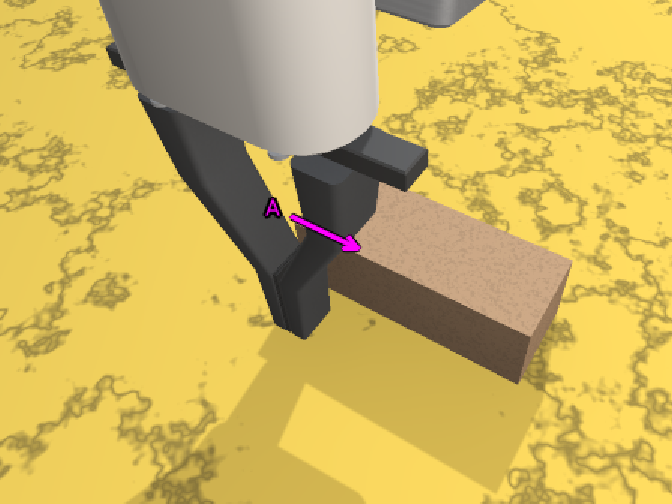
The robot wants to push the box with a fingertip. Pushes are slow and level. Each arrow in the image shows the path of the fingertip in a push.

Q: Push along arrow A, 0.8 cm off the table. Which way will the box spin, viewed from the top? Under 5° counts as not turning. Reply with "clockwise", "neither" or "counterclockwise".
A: neither
